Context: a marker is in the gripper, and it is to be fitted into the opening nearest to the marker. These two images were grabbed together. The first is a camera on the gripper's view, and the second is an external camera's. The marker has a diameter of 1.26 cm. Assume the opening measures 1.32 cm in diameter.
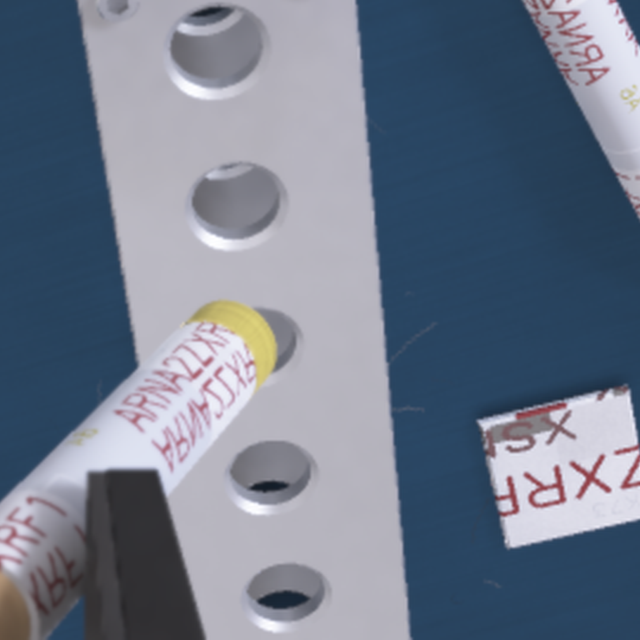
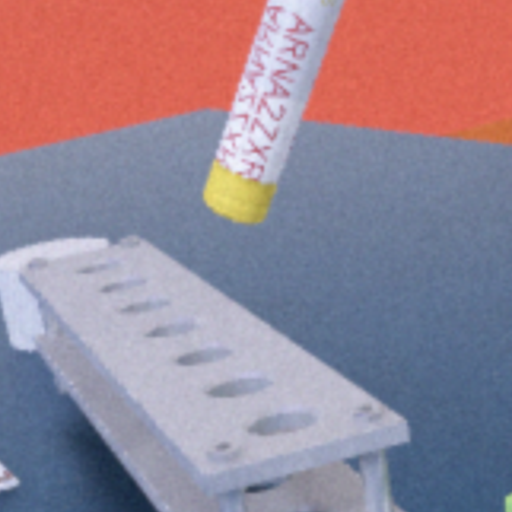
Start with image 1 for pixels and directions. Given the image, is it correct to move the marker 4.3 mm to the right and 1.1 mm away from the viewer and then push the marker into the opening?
No. Tilt the marker's rear end 23.5° to the right and 18.1° away from the viewer, pivoting on its leading end. Then make that move, and guide it straight in.
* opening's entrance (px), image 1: (236, 206)
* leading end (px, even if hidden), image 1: (233, 342)
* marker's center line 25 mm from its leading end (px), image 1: (162, 418)
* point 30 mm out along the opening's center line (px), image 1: (262, 324)
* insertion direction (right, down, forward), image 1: [0.00, -0.46, 0.89]
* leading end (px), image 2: (232, 211)
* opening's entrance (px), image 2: (239, 383)
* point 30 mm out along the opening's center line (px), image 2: (213, 236)
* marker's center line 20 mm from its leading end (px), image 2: (267, 112)
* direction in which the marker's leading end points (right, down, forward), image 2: [-0.36, 0.80, 0.48]
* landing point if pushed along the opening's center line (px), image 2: (261, 379)
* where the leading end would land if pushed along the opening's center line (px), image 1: (207, 206)
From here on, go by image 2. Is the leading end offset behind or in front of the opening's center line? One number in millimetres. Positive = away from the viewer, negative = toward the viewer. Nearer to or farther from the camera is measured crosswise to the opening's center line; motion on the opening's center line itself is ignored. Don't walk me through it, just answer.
+0.3
